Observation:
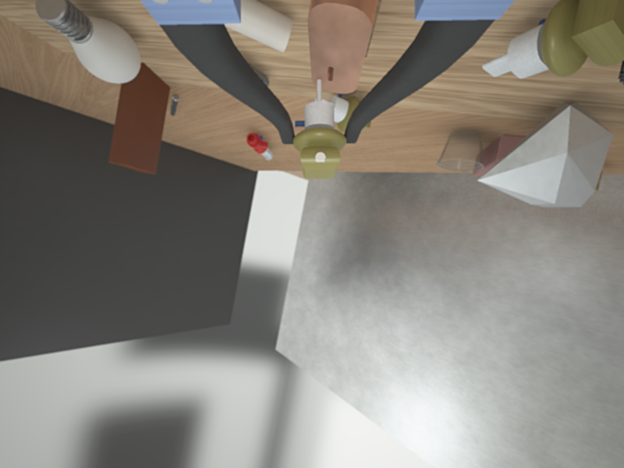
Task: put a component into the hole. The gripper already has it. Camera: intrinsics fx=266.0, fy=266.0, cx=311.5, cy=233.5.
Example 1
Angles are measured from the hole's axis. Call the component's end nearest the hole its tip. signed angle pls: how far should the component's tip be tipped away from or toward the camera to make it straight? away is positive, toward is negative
-4°
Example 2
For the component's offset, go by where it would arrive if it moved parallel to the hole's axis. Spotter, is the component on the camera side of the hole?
No
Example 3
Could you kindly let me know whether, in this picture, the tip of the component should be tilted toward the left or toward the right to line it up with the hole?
The tip should be tilted toward the right.
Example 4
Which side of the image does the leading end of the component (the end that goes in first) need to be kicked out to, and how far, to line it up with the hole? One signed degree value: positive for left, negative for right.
-11°
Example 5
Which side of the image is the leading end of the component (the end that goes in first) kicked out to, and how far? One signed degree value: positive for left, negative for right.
11°
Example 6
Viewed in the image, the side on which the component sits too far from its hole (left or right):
Left
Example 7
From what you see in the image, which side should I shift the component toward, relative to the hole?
The right
